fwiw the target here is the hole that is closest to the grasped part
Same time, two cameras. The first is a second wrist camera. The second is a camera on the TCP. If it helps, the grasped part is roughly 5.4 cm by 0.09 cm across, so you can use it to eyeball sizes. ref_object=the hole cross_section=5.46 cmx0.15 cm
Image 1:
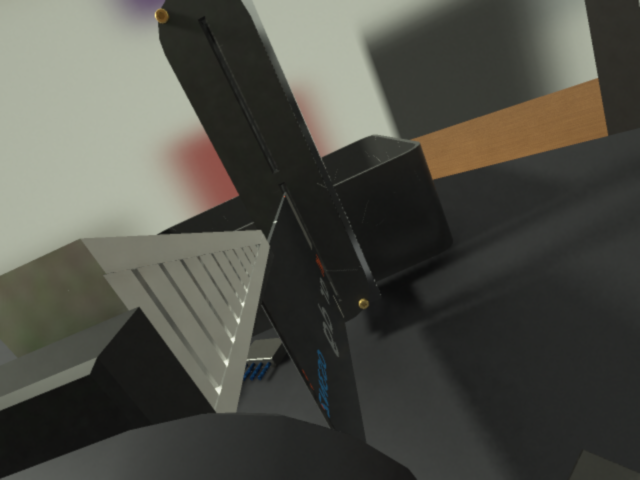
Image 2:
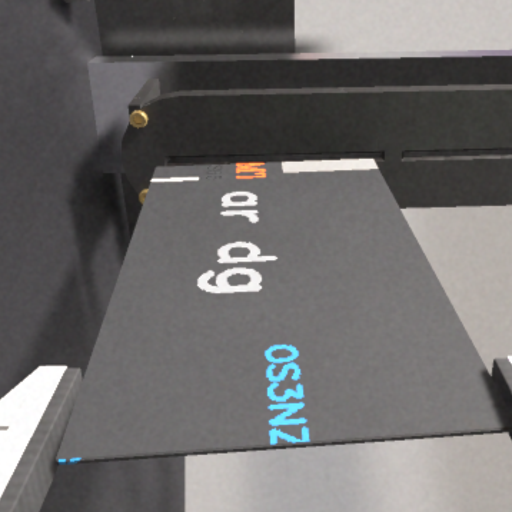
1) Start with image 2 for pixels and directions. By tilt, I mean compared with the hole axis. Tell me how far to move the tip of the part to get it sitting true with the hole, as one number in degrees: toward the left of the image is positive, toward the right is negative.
-2°
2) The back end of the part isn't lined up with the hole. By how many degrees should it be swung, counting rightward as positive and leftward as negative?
-2°
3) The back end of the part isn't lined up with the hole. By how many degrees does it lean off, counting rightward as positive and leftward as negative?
+2°
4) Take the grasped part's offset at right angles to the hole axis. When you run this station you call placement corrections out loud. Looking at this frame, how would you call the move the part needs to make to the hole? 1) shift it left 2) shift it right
2
